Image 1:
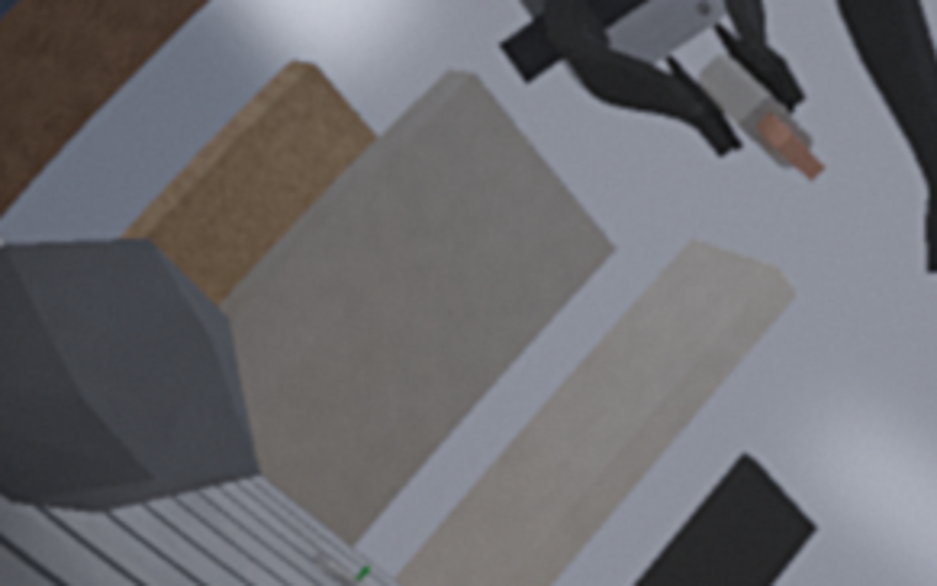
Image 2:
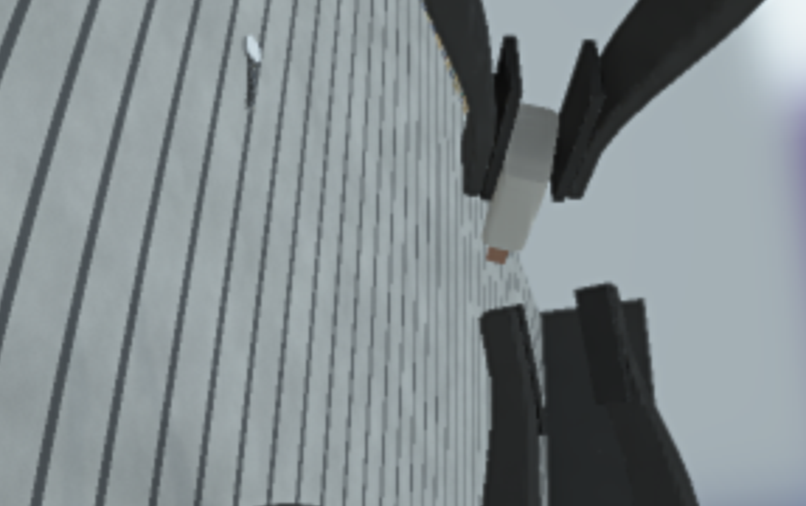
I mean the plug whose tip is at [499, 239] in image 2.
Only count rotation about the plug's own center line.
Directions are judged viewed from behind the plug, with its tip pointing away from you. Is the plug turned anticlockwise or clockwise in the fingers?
Clockwise
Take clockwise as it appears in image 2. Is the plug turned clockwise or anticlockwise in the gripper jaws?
Clockwise
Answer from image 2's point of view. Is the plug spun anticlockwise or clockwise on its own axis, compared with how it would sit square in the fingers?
Clockwise
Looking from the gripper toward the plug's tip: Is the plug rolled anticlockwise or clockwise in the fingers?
Clockwise
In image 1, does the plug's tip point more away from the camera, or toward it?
Toward
